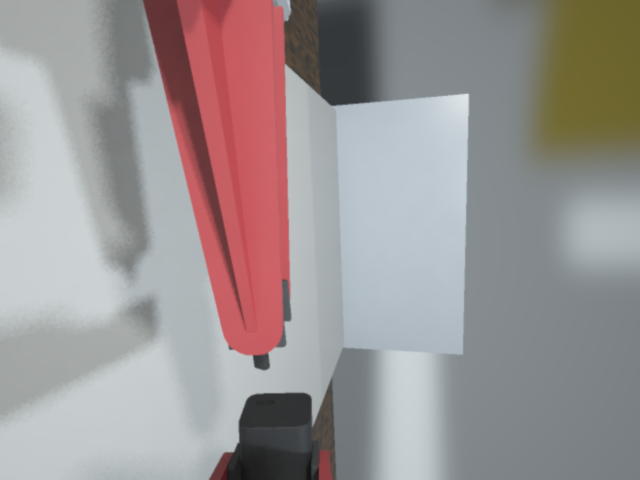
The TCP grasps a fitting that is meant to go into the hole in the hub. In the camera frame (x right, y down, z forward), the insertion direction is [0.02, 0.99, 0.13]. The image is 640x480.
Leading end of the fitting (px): (262, 366)
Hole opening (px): (265, 402)
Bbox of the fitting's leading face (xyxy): [254, 363, 270, 370]
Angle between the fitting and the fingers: 0°
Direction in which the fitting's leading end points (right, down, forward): [0.08, 0.96, 0.25]
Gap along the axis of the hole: 11.9 mm
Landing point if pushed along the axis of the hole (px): (263, 399)
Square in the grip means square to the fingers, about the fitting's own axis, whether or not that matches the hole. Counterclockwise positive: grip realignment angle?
+31°
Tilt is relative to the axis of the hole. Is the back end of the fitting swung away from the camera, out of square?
No
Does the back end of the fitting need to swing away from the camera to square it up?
Yes
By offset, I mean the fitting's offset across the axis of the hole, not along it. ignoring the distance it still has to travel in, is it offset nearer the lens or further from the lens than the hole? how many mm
further from the lens, 1.7 mm
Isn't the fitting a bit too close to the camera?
No
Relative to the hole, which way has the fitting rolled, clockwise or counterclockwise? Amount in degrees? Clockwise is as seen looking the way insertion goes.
32° clockwise
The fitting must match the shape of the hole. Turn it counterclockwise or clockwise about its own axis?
Counterclockwise
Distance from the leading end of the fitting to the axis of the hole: 1.7 mm
